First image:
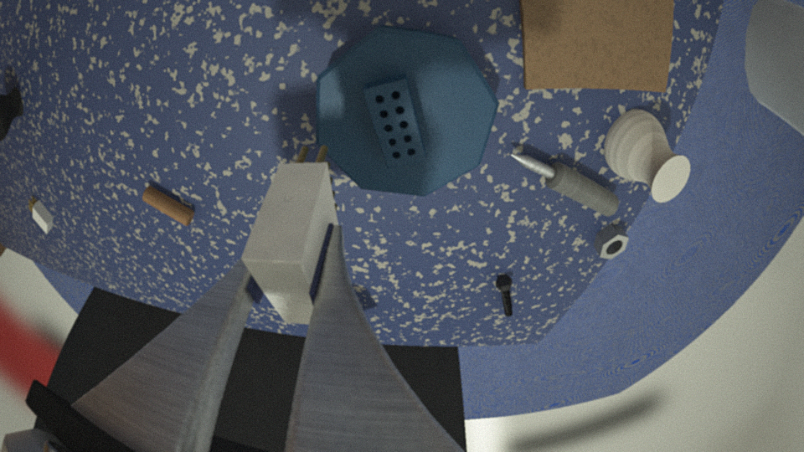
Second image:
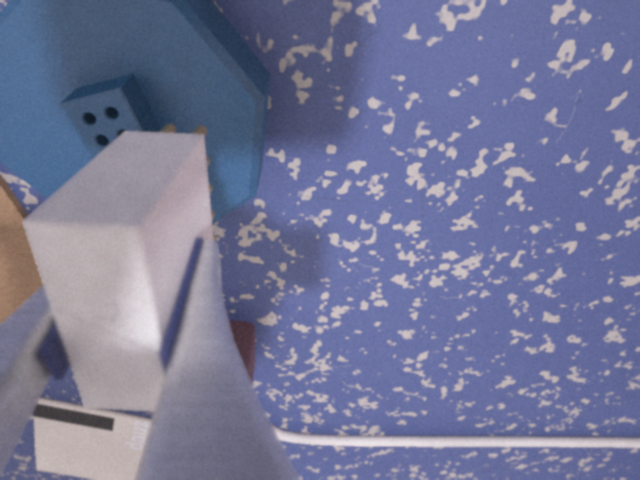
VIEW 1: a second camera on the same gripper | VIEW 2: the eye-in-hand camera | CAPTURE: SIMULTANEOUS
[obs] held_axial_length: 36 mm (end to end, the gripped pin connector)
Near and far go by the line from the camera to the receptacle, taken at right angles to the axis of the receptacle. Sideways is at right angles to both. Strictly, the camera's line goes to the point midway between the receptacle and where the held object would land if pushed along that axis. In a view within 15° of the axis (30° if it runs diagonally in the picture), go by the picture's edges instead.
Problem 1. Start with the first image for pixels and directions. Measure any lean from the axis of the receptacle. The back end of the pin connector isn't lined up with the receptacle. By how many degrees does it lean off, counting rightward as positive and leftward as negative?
+3°
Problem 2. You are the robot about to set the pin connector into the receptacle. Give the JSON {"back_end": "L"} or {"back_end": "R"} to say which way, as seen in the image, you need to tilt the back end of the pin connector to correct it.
{"back_end": "L"}
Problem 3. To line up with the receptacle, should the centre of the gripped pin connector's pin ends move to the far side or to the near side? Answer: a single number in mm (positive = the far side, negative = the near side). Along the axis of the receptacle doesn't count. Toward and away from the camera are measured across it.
-12
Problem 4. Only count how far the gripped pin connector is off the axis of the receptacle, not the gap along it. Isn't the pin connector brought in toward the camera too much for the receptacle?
No
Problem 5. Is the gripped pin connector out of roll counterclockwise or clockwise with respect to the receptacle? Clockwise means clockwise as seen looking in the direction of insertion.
Clockwise
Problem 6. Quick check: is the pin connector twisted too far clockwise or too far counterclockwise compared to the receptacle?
clockwise
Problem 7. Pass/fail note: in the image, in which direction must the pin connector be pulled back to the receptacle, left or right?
Right
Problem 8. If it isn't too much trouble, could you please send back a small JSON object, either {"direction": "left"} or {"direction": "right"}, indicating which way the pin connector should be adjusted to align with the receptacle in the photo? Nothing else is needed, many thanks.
{"direction": "right"}
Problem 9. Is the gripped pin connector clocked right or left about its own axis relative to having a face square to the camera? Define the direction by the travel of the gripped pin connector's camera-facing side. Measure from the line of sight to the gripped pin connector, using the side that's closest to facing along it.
Left
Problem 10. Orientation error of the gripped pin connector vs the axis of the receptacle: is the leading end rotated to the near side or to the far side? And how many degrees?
6 degrees to the near side
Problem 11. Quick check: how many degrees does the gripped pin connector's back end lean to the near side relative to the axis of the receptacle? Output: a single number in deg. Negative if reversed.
-6
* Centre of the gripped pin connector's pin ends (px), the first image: (320, 179)
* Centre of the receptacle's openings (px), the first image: (395, 126)
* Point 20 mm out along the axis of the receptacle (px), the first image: (394, 156)
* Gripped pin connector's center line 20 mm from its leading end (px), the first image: (305, 235)
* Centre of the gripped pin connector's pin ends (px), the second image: (192, 187)
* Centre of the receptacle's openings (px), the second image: (124, 159)
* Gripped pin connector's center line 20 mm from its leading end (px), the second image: (155, 249)
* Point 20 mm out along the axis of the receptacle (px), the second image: (88, 212)
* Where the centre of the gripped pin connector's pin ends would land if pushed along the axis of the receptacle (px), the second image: (214, 133)
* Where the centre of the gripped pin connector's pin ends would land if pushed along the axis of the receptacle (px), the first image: (334, 145)
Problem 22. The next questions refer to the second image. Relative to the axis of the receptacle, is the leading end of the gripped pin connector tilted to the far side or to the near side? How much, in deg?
5 degrees to the far side
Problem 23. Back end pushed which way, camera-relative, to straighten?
Away from the camera.
